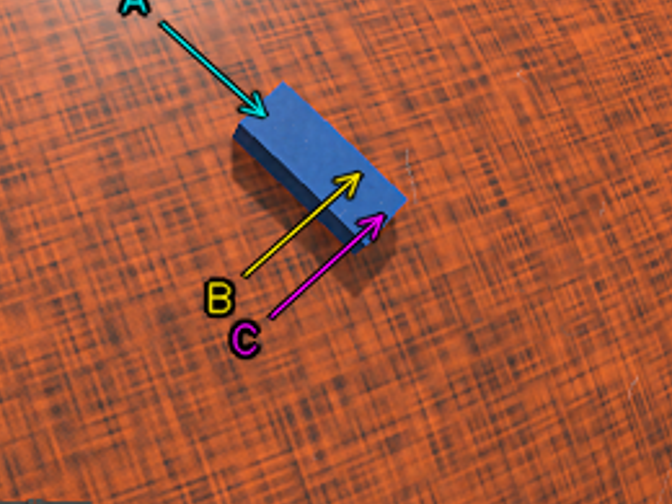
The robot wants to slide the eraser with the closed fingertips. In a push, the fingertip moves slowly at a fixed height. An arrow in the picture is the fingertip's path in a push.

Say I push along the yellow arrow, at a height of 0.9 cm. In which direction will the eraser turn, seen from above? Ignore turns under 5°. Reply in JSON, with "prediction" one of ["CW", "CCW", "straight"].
{"prediction": "CCW"}
